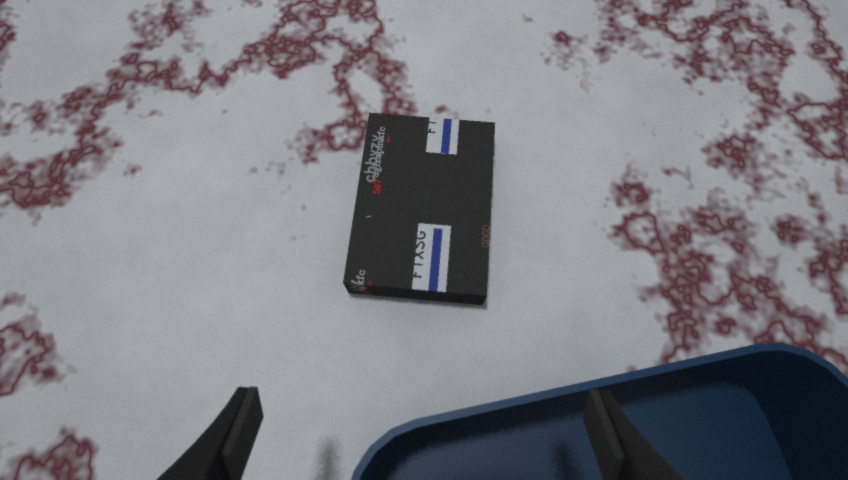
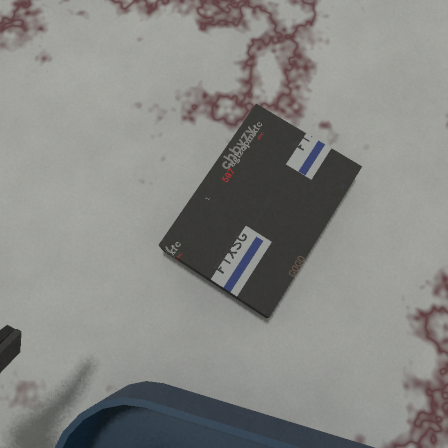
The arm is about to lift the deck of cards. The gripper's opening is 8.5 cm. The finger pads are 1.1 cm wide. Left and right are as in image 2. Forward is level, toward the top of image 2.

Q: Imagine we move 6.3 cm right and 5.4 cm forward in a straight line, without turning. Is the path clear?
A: Yes.
